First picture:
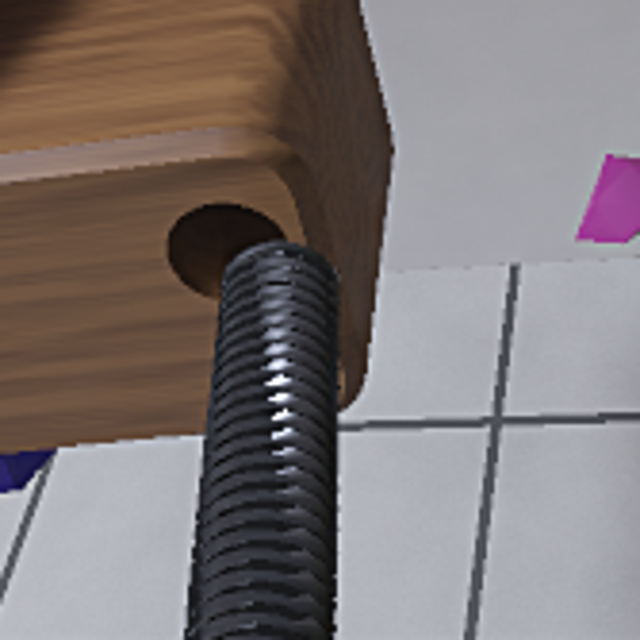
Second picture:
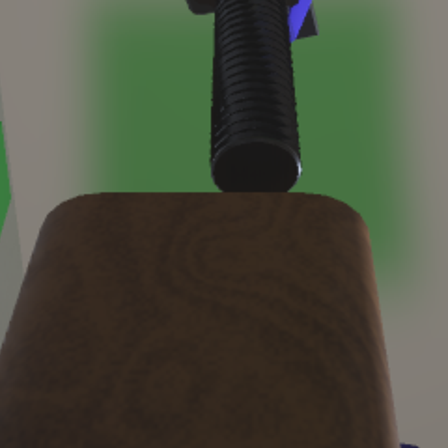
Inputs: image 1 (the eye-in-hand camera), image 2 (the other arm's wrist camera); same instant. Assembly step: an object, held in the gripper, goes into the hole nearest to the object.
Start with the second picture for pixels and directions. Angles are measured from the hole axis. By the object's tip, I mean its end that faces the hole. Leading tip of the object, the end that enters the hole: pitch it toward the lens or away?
Toward the lens
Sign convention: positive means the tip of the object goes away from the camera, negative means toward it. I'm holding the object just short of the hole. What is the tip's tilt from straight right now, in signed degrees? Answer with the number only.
5
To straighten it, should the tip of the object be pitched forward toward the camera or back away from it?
The tip should be pitched forward toward the camera.
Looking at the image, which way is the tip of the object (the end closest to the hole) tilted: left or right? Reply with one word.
right
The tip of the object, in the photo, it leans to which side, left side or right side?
right
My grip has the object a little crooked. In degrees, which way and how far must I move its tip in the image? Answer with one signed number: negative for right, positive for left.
2°
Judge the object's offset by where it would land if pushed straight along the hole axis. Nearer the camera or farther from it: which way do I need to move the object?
Farther from it.
